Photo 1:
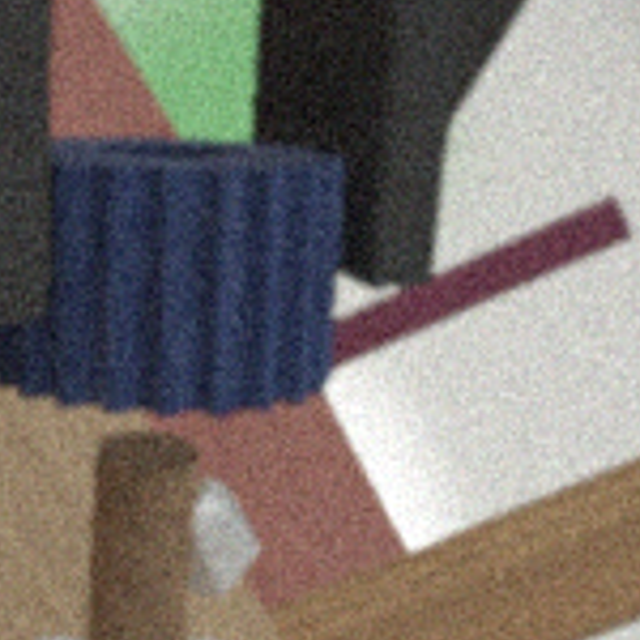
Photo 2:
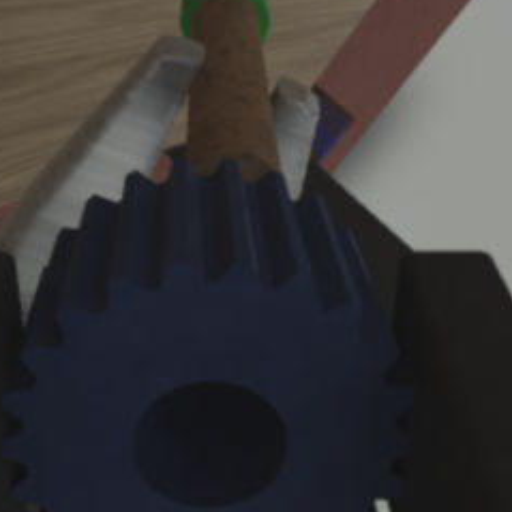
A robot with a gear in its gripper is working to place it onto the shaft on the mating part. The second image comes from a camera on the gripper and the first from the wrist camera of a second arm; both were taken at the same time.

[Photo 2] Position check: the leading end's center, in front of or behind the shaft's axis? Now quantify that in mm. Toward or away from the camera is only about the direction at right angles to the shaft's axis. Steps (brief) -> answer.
Photo 2: leading end at [204, 311], shaft at [234, 196]
Photo 1: leading end at [157, 371], shaft at [148, 450]
Let g be the gap along the axis, d the offset away from photo 2's camera, and s the offset to the right in photo 2
s ≈ -3.5 mm
In photo 2 it looks 11.8 mm out along the axis: 0.49 g + 0.87 d + 0.03 s = 11.8
In photo 1 it looks 7.9 mm out along the axis: 0.92 g - 0.34 d + 0.19 s = 7.9
Solving: g = 11.9 mm, d = 7.0 mm
So: 7.0 mm behind
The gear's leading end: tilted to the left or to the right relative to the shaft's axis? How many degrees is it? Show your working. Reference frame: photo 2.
Leading end at [204, 311]
20 mm back along its center line: [209, 432]
If it were straight, that would be at [204, 452]
The difference has a component of 6.1 px to the right
At about 11.92 px/mm, that's 6.1 / 11.92 = 0.5 mm
Its tail end leans asin(0.5 / 20) = 1° that way, so its leading end points to the left
So: 1° left
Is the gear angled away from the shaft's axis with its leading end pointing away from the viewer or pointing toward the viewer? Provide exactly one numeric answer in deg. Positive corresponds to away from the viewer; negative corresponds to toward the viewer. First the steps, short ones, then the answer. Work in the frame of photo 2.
Leading end at [204, 311]
20 mm back along its center line: [209, 432]
If it were straight, that would be at [204, 452]
The difference has a component of 19.5 px toward the viewer
At about 8.78 px/mm, that's 19.5 / 8.78 = 2.2 mm
Its tail end leans asin(2.2 / 20) = 6° that way, so its leading end points away from the viewer
So: 6
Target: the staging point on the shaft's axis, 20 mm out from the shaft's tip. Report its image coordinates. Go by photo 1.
[158, 270]
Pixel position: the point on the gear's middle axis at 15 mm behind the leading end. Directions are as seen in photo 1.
[160, 221]
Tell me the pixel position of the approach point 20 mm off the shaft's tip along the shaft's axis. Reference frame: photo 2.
[239, 302]
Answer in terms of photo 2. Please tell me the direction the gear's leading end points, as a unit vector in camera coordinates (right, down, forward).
[-0.02, -0.39, 0.92]
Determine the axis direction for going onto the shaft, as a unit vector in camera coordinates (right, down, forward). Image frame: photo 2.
[0.00, -0.49, 0.87]
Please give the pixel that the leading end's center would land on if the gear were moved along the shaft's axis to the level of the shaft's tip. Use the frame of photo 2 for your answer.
[205, 249]
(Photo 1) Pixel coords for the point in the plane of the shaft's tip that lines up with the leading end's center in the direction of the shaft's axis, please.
[150, 480]
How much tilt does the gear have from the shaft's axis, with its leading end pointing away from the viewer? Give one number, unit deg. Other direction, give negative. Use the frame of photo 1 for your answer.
-6
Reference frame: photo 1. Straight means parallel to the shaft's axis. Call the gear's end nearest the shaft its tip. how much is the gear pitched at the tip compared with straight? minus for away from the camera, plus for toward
+6°
